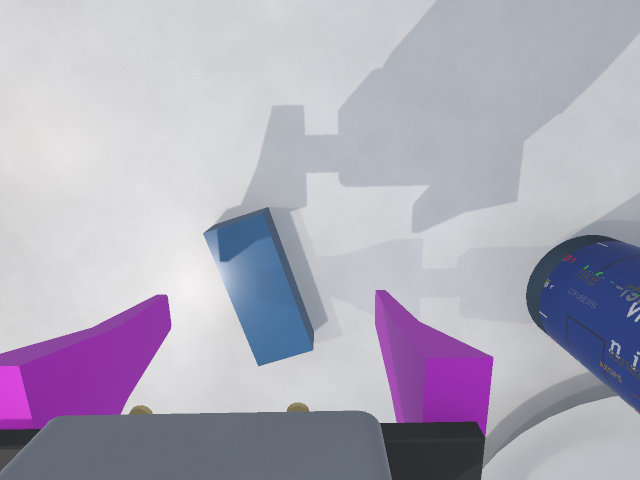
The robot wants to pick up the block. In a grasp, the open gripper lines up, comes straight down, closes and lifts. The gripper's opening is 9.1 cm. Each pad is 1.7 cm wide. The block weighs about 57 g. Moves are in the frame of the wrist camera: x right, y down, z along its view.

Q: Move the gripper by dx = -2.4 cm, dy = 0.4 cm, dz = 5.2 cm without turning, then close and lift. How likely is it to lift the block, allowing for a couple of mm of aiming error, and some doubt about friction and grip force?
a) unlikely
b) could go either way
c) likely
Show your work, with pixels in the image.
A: Open fingertips: (164, 301) and (321, 298)
Their height above the table: 1.5 cm
Way in: clear.
The fingers overlap it by 0.7 cm from their tips.
Width at the pads: 3.5 cm
Once gripped, the pads press on it about 5° from head-on.
Weight: about 57 g
Center of mass: (263, 286), 0.6 cm horizontally from the middle of where it's gripped
The pads can hold that.
Answer: c

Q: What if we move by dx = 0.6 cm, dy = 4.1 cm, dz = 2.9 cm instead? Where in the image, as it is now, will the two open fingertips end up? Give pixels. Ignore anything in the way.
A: (202, 379) and (378, 375)

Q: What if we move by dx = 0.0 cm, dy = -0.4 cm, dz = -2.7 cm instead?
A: (141, 312) and (385, 307)
